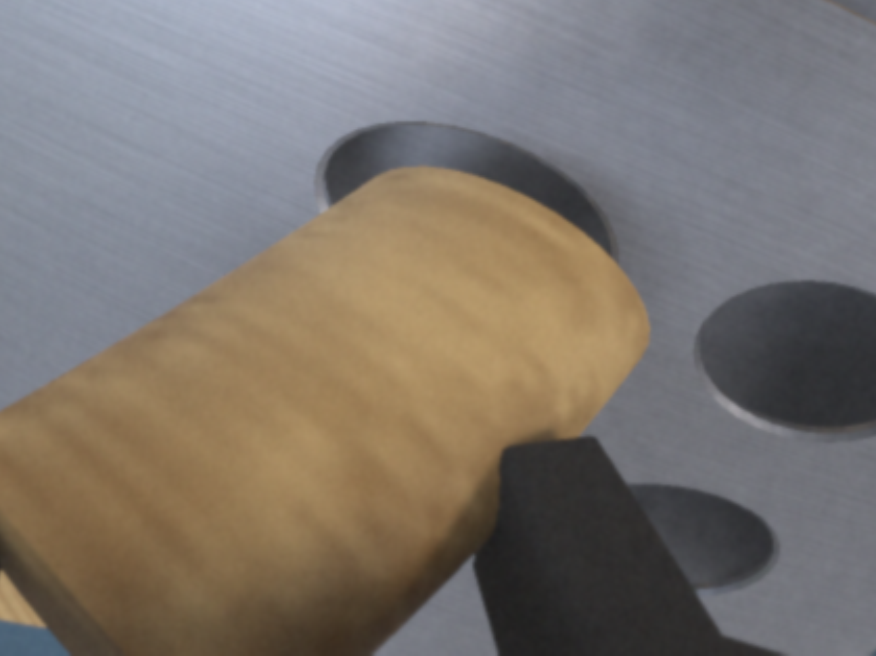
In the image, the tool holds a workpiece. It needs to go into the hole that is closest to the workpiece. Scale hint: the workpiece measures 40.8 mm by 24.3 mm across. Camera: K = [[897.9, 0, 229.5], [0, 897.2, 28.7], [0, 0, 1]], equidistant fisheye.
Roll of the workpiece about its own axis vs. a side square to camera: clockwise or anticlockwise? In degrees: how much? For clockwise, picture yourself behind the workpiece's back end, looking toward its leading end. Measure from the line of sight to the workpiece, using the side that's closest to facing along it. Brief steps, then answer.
Across its leading end, its midline runs from (362, 209) to (646, 342)
Square to the camera, that would run from (380, 147) to (606, 397)
So it's rolled about 31° anticlockwise
So: anticlockwise, 31°

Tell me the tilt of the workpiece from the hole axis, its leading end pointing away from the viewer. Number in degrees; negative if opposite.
-8

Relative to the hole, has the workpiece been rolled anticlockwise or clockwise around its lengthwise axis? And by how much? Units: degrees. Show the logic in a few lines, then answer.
Across its leading end, its midline runs from (362, 209) to (646, 342)
Matched to the hole, that would run from (367, 171) to (627, 378)
So it's rolled about 18° anticlockwise
So: anticlockwise, 18°

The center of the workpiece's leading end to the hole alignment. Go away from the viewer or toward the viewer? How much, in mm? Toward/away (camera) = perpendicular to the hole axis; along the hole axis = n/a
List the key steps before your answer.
Leading end at (493, 271), hole at (467, 227)
Gap along the axis ≈ 19.2 mm
Pushed straight in, it lands at (503, 193)
Its miss has a component of 38.7 px toward the viewer
Scale that way ≈ 6.4 px/mm
Offset = 38.7 / 6.4 = 6.0 mm
So: away, 6.0 mm
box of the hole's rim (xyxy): [320, 128, 610, 316]
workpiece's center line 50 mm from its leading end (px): (152, 545)
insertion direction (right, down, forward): [0.33, -0.31, 0.89]
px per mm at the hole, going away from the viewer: 6.2
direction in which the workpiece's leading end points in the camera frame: [0.74, -0.33, 0.59]
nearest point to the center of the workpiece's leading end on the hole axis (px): (450, 308)
